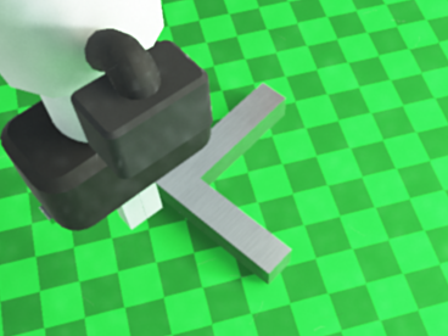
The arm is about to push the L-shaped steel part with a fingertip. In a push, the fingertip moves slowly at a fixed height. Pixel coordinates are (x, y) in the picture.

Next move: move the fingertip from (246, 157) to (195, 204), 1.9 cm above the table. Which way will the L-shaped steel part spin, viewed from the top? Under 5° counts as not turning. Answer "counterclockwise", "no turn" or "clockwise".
no turn
